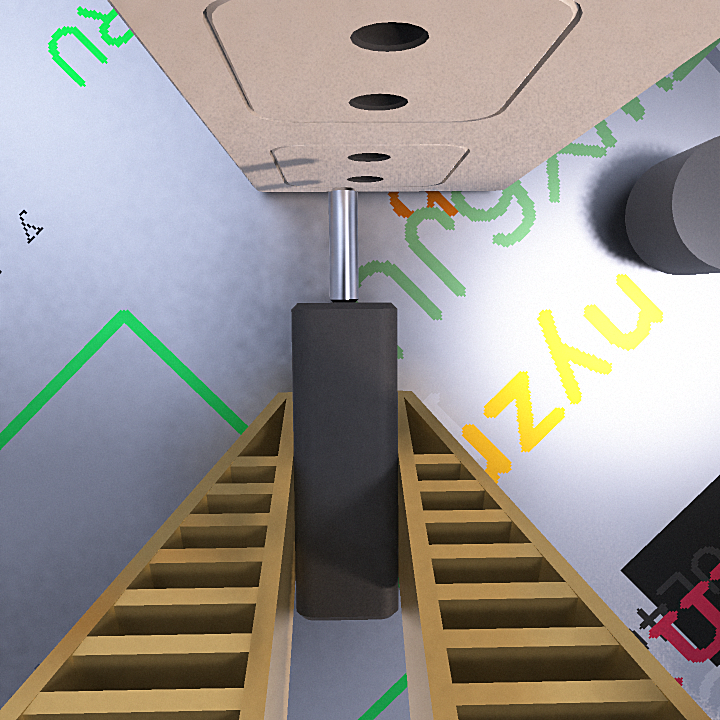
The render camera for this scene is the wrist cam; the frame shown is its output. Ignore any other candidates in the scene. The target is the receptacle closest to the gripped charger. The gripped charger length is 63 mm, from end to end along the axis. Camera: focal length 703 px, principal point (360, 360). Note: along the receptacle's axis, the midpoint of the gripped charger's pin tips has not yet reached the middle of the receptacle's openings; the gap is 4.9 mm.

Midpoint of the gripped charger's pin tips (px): (343, 198)
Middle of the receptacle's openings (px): (367, 169)
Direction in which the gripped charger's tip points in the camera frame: [-0.01, -1.00, -0.08]
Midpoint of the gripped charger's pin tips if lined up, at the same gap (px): (367, 199)
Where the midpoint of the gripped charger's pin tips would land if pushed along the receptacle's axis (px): (342, 167)
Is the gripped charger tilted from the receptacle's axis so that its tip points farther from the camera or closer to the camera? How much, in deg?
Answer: 0 degrees
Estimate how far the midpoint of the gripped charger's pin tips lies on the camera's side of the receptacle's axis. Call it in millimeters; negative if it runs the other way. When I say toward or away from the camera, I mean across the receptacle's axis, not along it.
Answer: +2
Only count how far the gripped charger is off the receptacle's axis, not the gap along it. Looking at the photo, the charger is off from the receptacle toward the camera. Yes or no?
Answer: Yes
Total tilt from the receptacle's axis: 0 degrees
